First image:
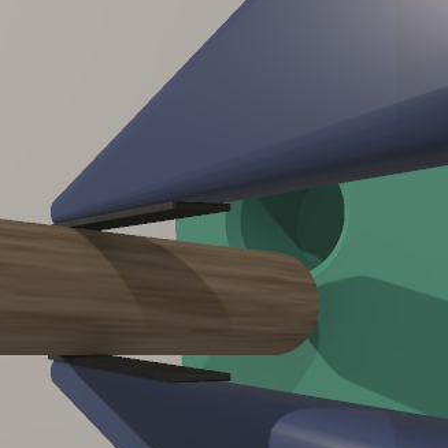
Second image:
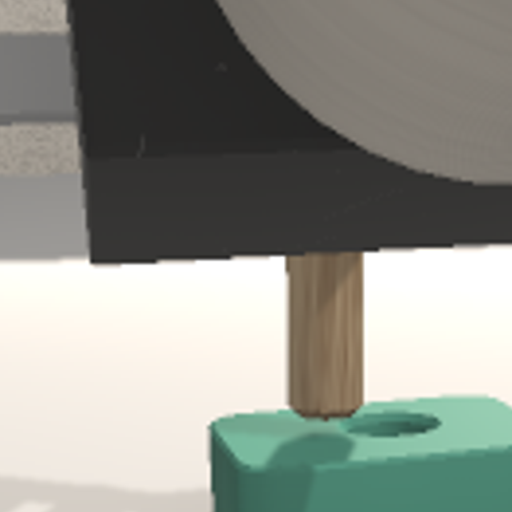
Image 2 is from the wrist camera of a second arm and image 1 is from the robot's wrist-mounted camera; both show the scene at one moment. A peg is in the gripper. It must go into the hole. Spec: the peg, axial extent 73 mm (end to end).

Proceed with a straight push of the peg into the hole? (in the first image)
No. Shift the peg 13 mm toward the top of the picture and 3 mm away from the viewer. Then slide it straight in.
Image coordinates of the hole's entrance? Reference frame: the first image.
[283, 215]
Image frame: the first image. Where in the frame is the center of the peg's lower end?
[281, 304]
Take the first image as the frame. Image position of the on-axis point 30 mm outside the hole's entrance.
[144, 200]
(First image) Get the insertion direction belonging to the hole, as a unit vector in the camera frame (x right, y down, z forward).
[0.78, 0.01, 0.63]
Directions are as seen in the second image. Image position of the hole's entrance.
[389, 424]
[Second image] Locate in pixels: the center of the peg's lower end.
[325, 414]
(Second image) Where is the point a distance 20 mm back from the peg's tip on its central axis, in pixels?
[324, 312]
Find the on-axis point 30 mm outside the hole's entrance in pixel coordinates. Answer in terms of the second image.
[385, 273]
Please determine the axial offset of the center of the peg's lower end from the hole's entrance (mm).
3 mm
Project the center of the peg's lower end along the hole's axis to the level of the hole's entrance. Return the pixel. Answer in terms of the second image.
[326, 431]
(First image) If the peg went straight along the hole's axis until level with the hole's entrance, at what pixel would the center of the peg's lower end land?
[294, 304]
